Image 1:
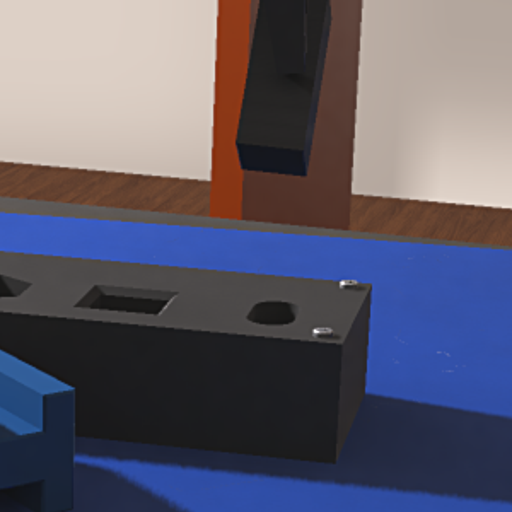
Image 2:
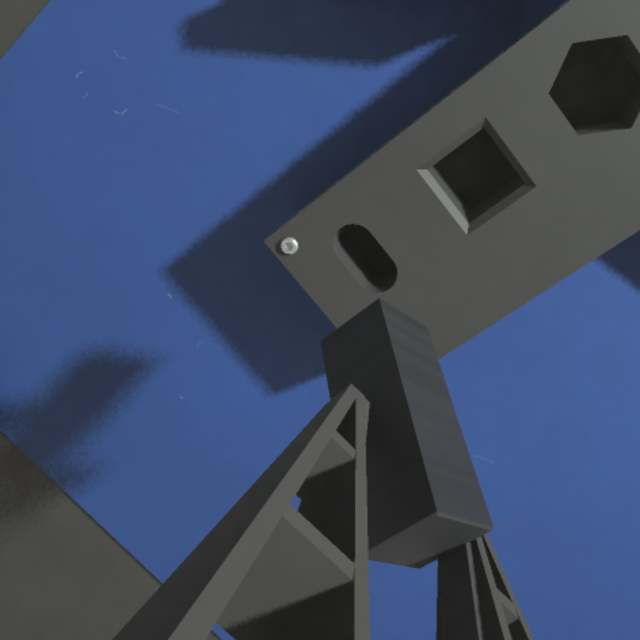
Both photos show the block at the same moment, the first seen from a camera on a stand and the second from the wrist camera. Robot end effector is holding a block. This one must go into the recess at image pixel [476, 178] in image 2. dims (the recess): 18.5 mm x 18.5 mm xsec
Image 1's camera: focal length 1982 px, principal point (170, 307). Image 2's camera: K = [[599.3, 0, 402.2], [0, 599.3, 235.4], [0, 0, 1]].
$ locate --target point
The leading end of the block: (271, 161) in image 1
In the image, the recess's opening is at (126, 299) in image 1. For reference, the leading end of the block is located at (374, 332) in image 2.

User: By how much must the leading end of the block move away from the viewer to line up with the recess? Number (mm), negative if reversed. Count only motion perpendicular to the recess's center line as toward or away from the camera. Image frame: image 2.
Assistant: -32
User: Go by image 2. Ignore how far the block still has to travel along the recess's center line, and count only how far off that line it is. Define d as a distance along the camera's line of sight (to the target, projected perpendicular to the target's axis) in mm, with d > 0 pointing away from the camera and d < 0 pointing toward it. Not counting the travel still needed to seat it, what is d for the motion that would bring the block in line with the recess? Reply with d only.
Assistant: -32
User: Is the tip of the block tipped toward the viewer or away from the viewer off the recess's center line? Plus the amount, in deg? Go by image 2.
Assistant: 24 degrees toward
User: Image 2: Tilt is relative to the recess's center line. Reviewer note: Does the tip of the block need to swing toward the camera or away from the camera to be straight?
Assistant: The tip needs to swing 24° away from the camera.
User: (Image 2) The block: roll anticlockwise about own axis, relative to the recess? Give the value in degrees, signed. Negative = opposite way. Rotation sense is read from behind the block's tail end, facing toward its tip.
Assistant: 3
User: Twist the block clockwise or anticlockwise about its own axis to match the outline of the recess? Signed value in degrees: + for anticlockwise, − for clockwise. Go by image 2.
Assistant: -3
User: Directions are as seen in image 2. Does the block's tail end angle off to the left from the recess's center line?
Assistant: no
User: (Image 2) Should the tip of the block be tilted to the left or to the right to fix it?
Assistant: The tip should be tilted to the right.
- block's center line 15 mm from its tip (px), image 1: (280, 106)
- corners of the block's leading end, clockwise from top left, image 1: (236, 145), (301, 152), (305, 176), (242, 169)
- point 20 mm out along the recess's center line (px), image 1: (129, 223)
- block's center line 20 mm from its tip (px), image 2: (394, 412)
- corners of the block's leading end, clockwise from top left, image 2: (322, 339), (378, 298), (424, 326), (371, 363)
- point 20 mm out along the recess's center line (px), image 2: (476, 194)
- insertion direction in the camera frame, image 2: [0.11, -0.28, 0.95]
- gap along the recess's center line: 37 mm
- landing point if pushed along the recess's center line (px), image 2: (395, 275)
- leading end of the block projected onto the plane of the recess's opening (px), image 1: (264, 302)
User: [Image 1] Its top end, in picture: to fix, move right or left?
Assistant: left
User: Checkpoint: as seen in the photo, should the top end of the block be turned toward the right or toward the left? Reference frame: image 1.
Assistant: left
